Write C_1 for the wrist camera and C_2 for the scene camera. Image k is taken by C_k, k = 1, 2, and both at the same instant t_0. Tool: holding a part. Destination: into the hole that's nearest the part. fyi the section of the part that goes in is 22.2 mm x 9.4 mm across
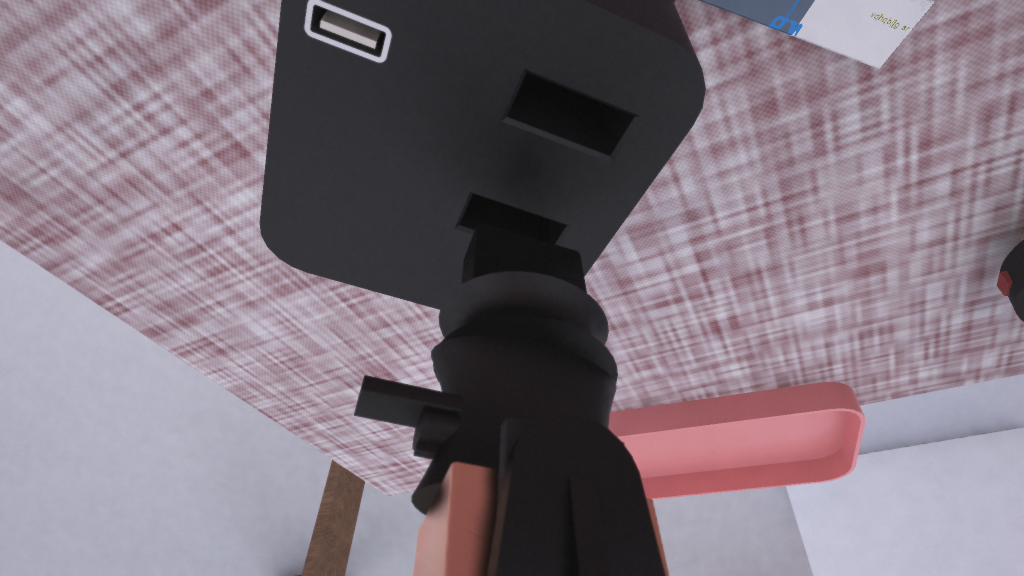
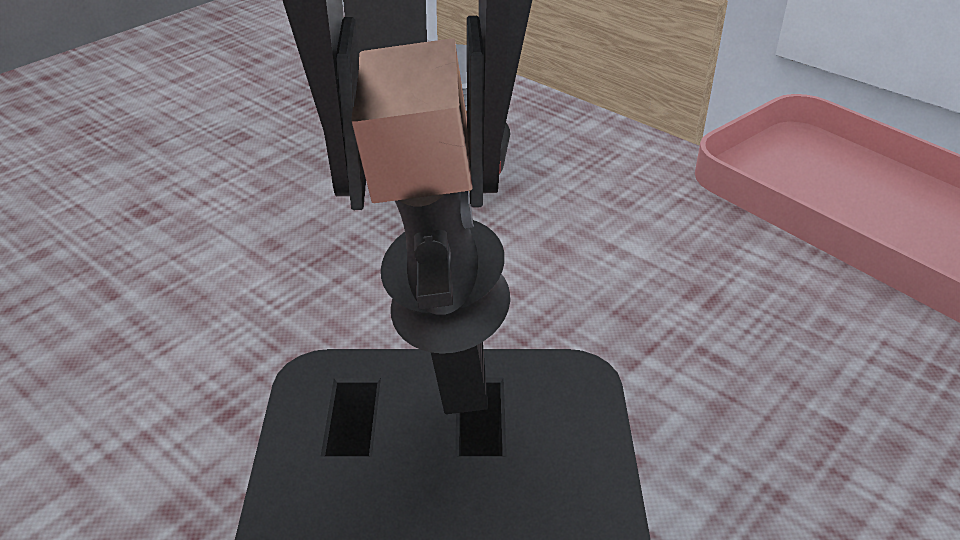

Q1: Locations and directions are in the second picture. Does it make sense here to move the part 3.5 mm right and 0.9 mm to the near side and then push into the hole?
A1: Not yet. Swing the part's tail end 7.5° right, pivoting on its tip. Roll it 2.5° clockwise, as seen from its tail end. Then make that move, and slide it straight in.
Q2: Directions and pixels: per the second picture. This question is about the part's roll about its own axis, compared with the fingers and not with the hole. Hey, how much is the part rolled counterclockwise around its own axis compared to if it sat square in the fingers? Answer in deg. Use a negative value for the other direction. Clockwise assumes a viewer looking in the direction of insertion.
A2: 0.0
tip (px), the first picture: (521, 253)
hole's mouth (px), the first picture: (512, 227)
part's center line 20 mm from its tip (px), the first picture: (524, 319)
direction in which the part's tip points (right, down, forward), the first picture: [-0.01, -0.64, 0.77]
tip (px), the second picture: (464, 376)
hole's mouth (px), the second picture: (480, 415)
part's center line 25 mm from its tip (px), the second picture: (448, 291)
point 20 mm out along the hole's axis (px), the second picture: (481, 352)
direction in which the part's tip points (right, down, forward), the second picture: [0.13, 0.77, 0.62]
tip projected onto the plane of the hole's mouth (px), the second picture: (465, 412)
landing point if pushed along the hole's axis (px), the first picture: (522, 217)
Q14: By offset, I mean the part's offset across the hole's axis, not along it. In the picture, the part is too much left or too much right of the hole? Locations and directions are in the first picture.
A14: Too much right
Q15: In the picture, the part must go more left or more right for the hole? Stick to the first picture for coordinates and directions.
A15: More left
